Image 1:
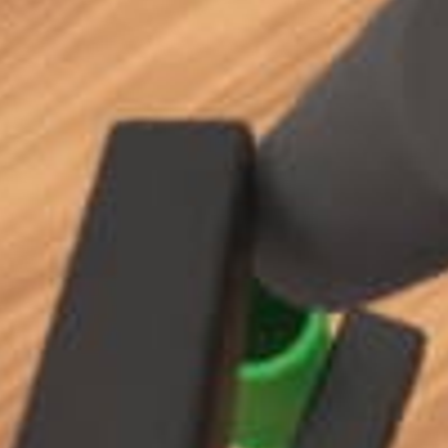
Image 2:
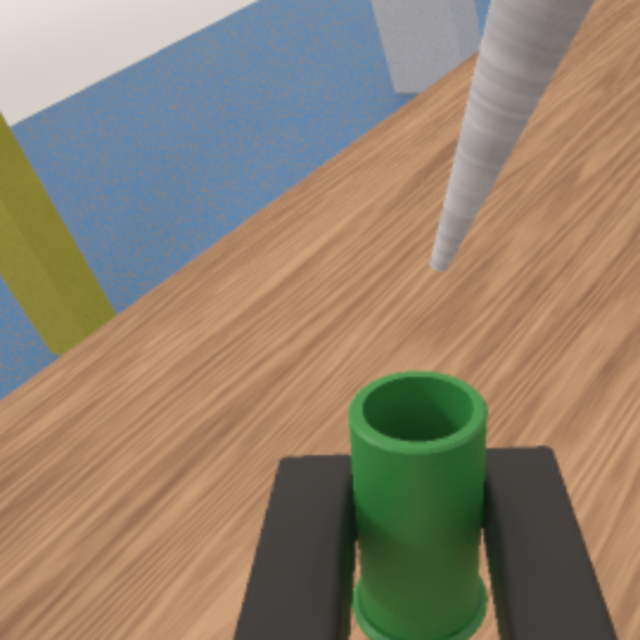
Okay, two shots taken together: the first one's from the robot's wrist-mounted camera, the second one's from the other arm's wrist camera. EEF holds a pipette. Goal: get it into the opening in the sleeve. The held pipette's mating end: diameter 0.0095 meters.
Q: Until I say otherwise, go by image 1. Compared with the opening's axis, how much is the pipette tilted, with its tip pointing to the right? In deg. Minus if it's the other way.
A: -12
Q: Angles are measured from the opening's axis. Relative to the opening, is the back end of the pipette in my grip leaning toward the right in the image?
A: Yes
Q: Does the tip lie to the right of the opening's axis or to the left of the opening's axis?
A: right
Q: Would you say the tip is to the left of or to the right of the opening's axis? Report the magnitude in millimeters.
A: right, 1.5 mm
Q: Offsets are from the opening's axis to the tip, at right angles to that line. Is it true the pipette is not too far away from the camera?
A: Yes
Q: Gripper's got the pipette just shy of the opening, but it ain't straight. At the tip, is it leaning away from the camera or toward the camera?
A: Away
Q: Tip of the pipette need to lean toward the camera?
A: Yes
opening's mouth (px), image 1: (252,306)
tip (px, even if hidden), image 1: (256,265)
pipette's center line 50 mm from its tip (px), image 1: (382,176)
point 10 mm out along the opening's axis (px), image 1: (244,279)
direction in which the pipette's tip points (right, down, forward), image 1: [-0.27, 0.22, 0.94]
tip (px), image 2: (438,266)
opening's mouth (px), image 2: (418,407)
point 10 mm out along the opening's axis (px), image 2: (417,335)
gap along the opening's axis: 18.8 mm
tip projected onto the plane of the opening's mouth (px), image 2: (437,410)
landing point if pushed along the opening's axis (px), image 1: (269,318)
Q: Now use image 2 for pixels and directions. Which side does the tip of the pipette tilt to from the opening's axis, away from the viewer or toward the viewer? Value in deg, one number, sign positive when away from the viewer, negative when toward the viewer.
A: 4
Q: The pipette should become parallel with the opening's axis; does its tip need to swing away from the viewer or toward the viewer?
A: toward
